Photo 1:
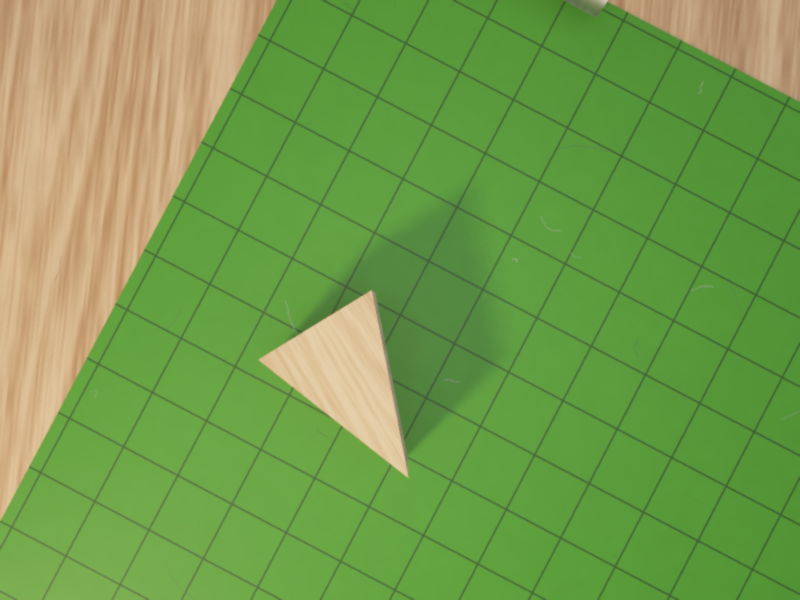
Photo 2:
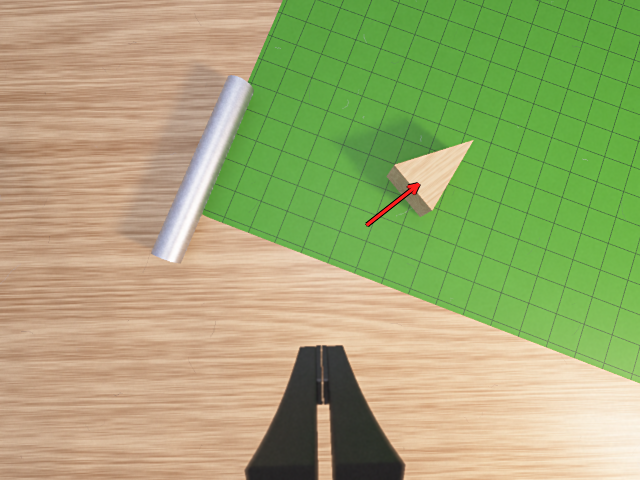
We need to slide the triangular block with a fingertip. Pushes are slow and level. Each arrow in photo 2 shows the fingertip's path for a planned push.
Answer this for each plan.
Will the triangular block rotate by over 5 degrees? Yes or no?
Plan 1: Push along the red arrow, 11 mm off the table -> No
